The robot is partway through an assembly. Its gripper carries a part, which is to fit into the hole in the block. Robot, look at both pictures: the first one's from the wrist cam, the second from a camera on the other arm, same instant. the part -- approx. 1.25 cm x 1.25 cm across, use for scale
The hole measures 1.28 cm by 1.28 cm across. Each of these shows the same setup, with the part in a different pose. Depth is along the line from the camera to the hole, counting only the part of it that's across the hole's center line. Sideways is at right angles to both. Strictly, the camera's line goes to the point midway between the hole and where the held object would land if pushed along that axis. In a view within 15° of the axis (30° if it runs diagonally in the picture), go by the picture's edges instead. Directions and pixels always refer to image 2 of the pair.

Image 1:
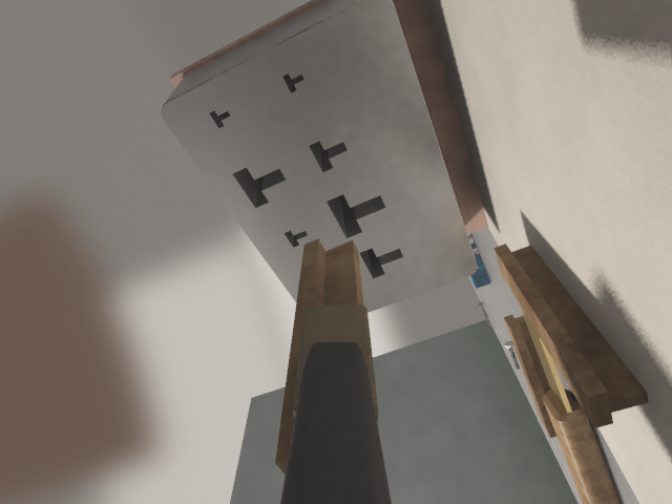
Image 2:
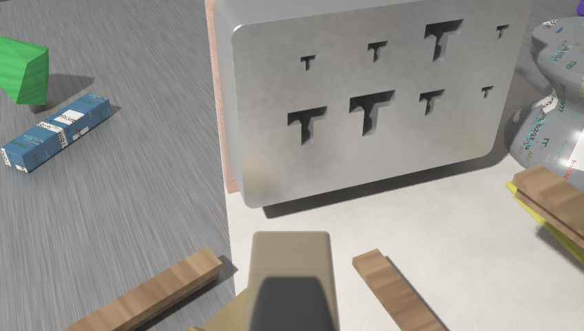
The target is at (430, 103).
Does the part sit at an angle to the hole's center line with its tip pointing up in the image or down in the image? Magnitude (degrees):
down, 6.4°

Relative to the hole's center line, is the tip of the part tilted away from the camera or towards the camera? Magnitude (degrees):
towards, 7.4°

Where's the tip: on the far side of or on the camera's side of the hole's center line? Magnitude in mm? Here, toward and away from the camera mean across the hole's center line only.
camera's side, 1 mm

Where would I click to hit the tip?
(522, 182)

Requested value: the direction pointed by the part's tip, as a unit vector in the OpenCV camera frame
[-0.48, -0.54, 0.69]

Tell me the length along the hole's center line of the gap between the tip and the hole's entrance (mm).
63 mm

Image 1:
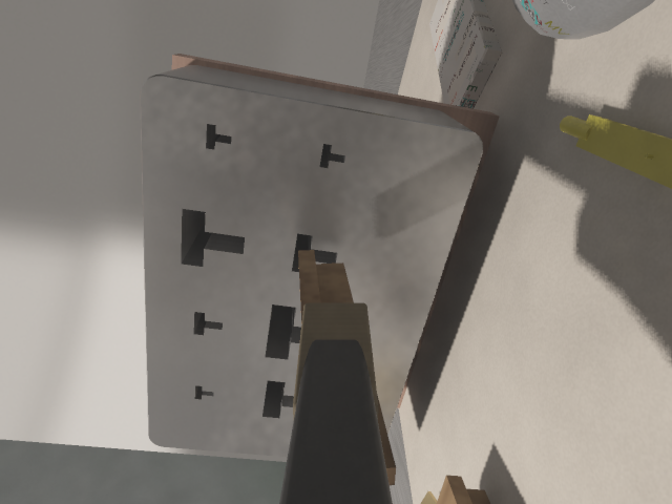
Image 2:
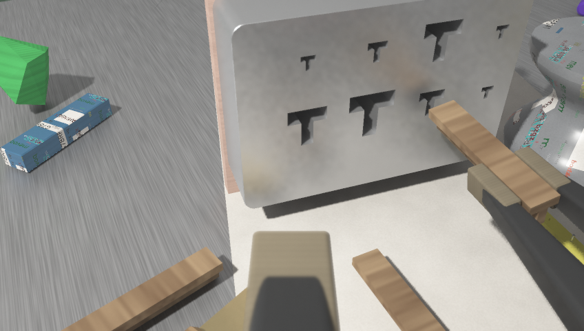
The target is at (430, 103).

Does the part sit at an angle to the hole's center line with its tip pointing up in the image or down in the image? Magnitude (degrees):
up, 0.3°

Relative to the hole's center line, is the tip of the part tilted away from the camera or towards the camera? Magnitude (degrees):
towards, 3.7°

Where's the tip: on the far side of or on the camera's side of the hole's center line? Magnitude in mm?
far side, 1 mm

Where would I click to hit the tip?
(440, 115)

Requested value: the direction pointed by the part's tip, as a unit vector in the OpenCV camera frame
[-0.36, -0.60, 0.71]

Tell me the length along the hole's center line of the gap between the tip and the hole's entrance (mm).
9 mm

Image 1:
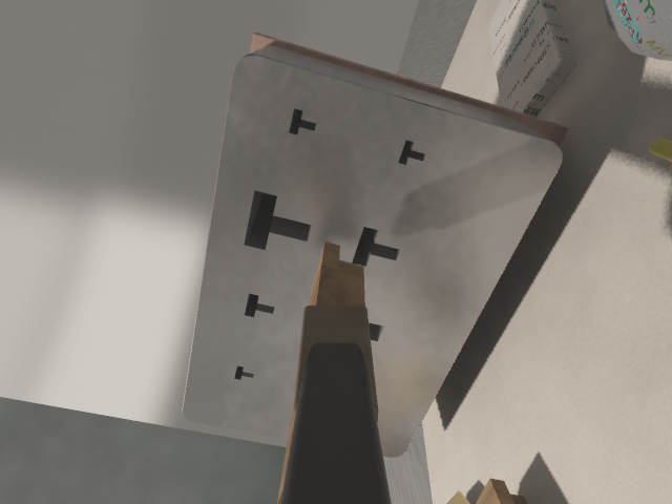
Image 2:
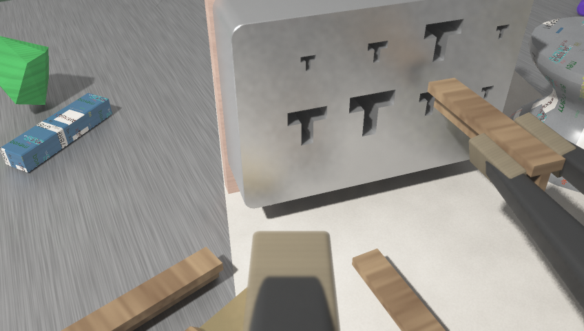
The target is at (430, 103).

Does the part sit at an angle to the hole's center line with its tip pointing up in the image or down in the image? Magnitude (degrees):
down, 1.7°

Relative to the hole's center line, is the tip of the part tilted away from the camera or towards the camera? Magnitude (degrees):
away, 1.6°

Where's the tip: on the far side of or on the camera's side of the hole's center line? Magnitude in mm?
camera's side, 10 mm

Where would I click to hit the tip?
(439, 93)

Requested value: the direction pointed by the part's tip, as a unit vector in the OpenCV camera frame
[-0.32, -0.54, 0.78]

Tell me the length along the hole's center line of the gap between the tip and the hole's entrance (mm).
9 mm

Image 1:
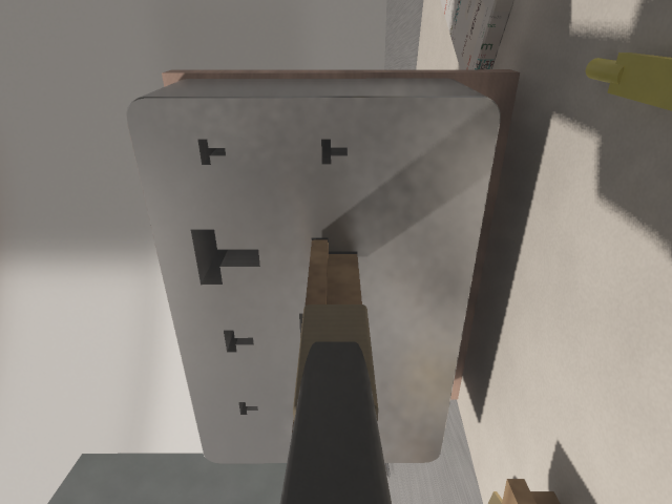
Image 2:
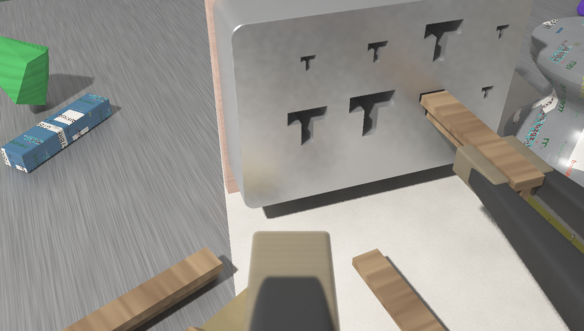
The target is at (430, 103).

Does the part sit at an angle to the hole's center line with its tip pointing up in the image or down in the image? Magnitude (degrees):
0.0°

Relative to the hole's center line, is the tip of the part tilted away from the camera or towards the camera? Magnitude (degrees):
0.0°

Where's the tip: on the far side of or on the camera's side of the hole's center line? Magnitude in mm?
0 mm

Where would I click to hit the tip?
(432, 104)

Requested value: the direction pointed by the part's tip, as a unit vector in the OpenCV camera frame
[-0.32, -0.57, 0.75]

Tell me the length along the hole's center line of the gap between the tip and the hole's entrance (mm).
1 mm

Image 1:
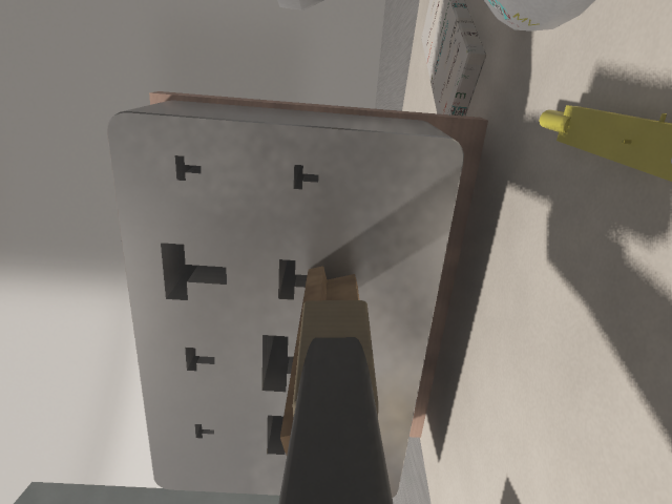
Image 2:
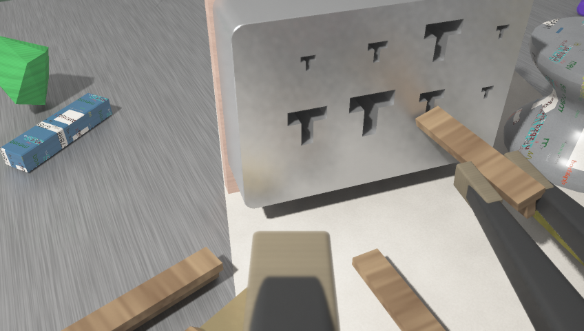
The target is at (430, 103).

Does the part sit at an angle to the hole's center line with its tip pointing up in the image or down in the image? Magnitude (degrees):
down, 4.2°

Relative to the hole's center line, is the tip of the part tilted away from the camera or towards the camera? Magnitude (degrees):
towards, 3.5°

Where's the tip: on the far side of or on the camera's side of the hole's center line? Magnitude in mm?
far side, 7 mm

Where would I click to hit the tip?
(428, 122)

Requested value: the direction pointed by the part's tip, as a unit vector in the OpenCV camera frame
[-0.41, -0.55, 0.73]

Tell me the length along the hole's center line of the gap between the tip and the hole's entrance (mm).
1 mm

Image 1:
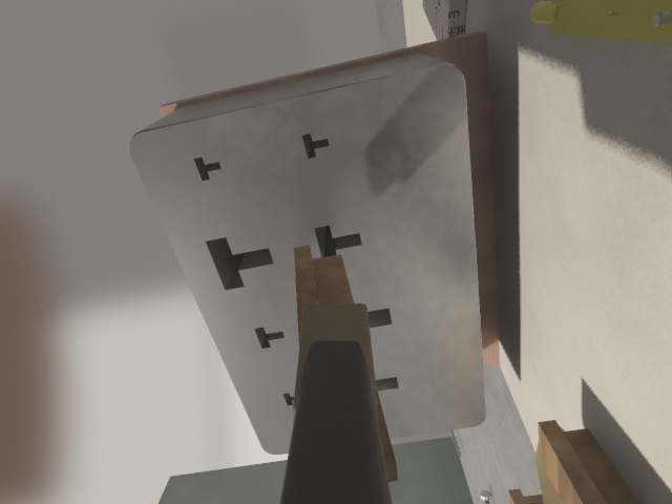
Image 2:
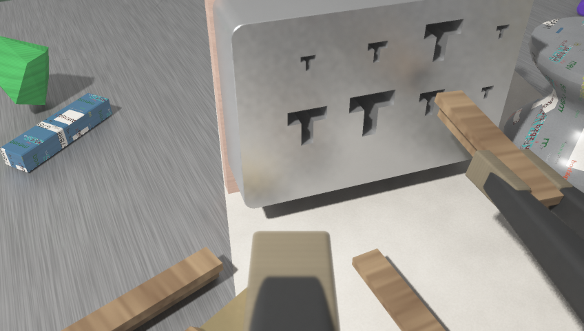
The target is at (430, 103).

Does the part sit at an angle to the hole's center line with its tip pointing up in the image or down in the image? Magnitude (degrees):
up, 4.3°

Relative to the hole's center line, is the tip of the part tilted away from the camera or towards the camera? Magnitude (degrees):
towards, 4.7°

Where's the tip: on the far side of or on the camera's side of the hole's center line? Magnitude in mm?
camera's side, 4 mm

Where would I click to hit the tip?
(445, 103)

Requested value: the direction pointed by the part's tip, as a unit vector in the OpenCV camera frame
[-0.32, -0.66, 0.68]

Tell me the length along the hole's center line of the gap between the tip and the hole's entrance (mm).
10 mm
